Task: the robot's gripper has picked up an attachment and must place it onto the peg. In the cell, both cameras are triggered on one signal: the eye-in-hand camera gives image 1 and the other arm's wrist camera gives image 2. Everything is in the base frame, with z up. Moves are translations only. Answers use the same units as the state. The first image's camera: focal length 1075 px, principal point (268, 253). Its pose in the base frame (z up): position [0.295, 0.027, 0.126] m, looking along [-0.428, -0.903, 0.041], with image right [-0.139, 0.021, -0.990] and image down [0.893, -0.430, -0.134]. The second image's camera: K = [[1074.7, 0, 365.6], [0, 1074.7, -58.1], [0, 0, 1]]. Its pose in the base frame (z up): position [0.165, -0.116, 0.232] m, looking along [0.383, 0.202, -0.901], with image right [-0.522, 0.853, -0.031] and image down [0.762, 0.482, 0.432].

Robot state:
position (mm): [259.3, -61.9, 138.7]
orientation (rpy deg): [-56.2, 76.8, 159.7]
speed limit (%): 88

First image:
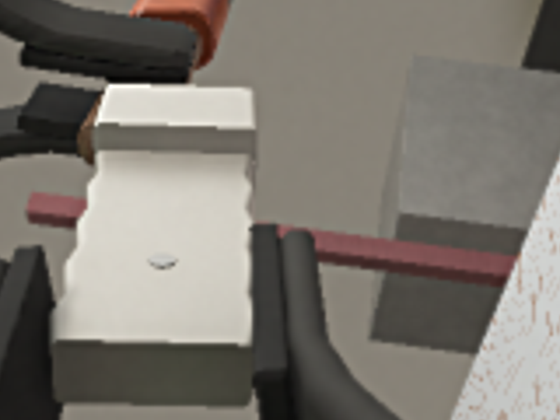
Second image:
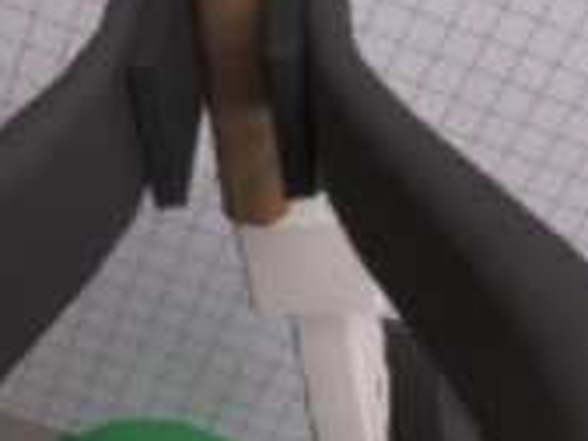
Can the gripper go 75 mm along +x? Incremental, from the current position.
[75.0, 0.0, 0.0]
